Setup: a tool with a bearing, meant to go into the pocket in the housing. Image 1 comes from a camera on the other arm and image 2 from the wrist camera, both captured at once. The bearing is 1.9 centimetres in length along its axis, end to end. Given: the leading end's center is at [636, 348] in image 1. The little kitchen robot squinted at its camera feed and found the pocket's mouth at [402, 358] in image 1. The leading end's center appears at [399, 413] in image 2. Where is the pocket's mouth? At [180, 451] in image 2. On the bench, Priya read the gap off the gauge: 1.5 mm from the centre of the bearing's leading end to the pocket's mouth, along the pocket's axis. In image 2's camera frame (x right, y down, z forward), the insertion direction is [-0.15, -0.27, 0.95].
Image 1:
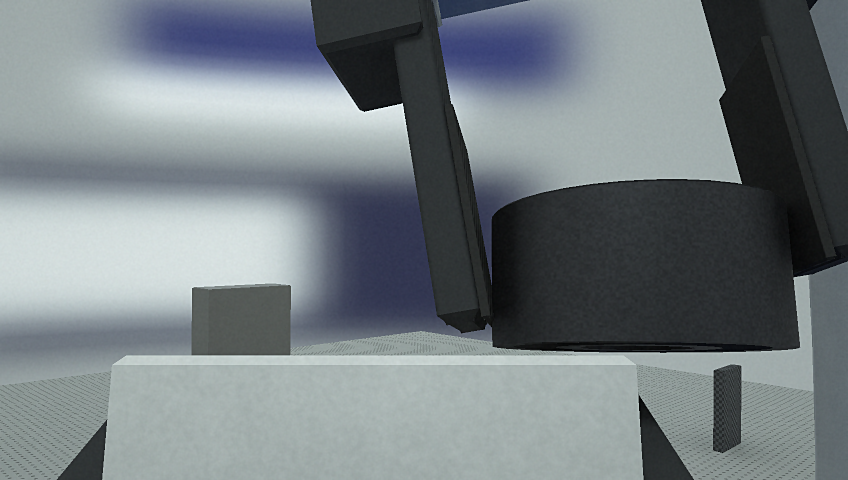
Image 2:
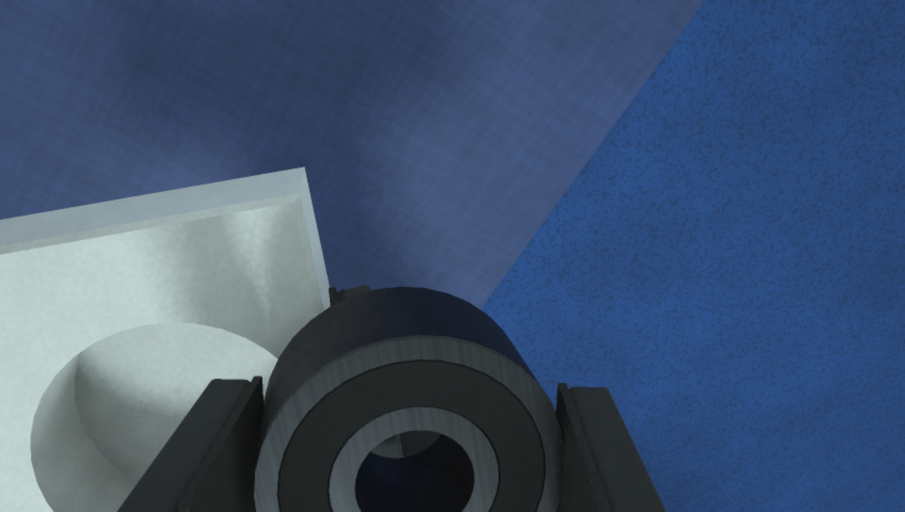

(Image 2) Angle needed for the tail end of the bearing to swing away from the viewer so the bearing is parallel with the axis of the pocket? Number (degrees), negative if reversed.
1
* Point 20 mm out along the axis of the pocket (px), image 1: [402, 222]
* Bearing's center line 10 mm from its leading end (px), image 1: [632, 279]
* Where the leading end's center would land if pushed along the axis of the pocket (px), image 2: [398, 408]
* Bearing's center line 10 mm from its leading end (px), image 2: [407, 446]

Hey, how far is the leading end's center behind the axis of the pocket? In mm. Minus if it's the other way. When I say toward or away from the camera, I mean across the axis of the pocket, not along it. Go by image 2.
-9.3

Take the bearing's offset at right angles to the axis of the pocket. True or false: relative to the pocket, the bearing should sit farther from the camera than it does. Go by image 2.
True
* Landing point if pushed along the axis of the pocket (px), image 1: [636, 358]

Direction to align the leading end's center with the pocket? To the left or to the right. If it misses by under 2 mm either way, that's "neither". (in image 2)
Left

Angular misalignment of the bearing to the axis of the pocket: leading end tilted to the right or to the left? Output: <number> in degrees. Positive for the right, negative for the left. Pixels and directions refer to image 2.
-1

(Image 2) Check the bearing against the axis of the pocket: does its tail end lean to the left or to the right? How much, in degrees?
1° right

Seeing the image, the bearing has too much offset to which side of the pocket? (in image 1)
The right

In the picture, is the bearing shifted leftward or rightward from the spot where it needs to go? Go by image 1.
It's shifted rightward.
